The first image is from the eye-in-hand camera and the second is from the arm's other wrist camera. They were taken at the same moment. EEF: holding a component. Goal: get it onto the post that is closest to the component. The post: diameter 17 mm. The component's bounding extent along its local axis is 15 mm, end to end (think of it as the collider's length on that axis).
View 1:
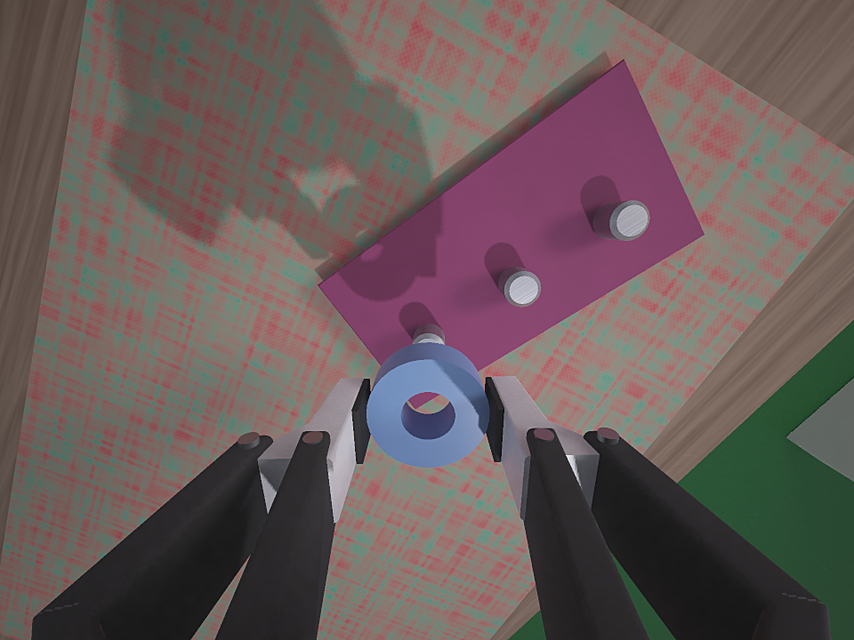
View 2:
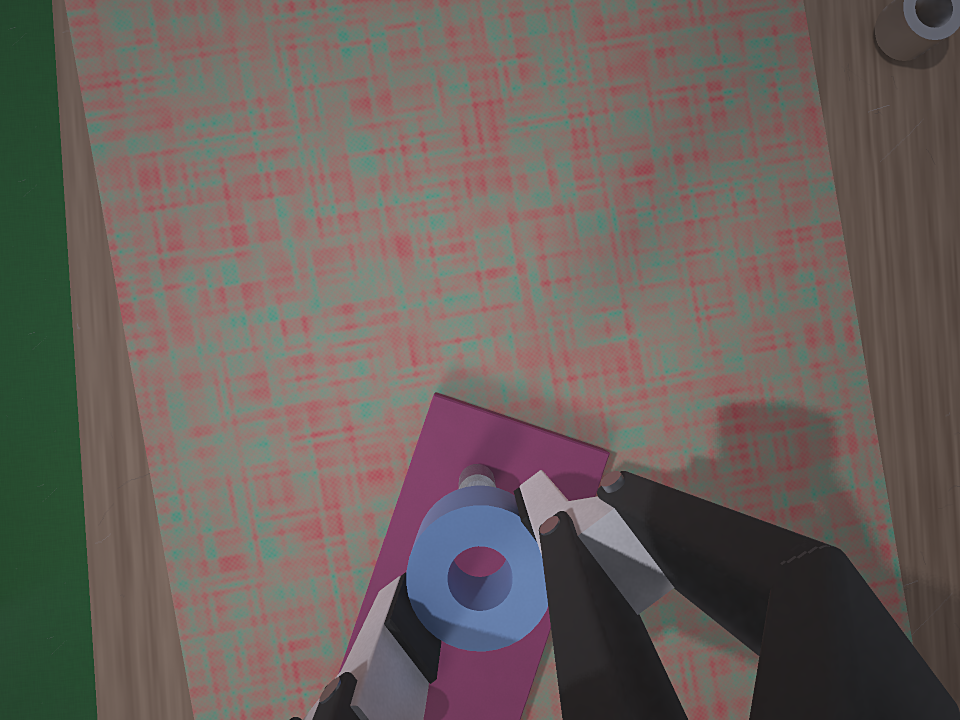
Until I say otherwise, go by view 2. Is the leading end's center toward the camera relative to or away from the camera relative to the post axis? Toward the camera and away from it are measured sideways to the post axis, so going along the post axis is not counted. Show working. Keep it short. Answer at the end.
View 2: leading end at (479,548), post at (477,495)
View 1: leading end at (427,392), post at (428,351)
Let g be the gap along the axis, d the offset away from view 2's camera, and s the offset to the right in view 2
s ≈ -0.5 mm
In view 2 it looks 15.4 mm out along the axis: 0.34 g + 0.94 d = 15.4
In view 1 it looks 15.3 mm out along the axis: 0.37 g - 0.81 d - 0.45 s = 15.3
Solving: g = 42.8 mm, d = 0.9 mm
Final answer: away
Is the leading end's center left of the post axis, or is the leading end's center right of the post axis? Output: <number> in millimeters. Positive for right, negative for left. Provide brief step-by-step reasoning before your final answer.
Leading end at (479,548), post at (477,495)
Gap along the axis ≈ 42.4 mm
Pushed straight on, it lands at (476,498)
Its miss has a component of 1.1 px left
Scale that way ≈ 2.36 px/mm
Offset = 1.1 / 2.36 = 0.5 mm
Final answer: -0.5
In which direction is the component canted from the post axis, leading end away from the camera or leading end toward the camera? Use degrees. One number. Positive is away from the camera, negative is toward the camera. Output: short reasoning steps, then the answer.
If it were straight, the component would be seen about 27° from end-on
It's seen about 28° from end-on
Its back end leans 28 - 27 = 1° away from the camera, so its leading end points toward the camera
Final answer: -1
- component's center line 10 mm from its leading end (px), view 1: (427,407)
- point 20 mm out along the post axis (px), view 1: (427,368)
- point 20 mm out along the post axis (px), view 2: (479,515)
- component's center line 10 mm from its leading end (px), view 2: (480,567)
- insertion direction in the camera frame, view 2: [-0.03, 0.00, 1.00]
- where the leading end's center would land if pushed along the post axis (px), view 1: (430,350)
